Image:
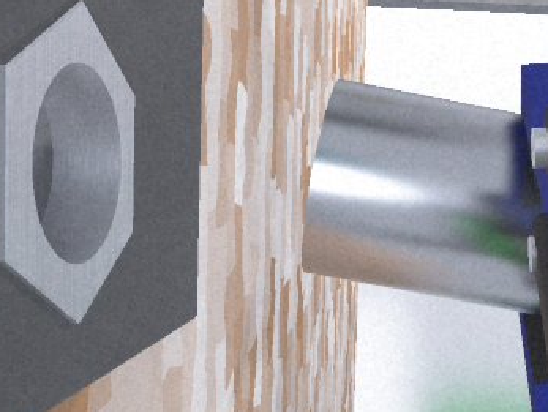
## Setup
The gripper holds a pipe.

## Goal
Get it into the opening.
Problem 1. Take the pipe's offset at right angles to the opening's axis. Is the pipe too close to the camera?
No.
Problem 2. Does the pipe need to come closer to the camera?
Yes.
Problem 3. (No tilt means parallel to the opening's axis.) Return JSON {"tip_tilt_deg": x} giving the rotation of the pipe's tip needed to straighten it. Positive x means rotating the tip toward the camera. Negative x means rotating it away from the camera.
{"tip_tilt_deg": -2}
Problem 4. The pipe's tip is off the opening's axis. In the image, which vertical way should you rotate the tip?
Down
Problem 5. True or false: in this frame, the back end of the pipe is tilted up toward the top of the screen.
False
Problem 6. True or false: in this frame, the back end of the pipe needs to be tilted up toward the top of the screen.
True
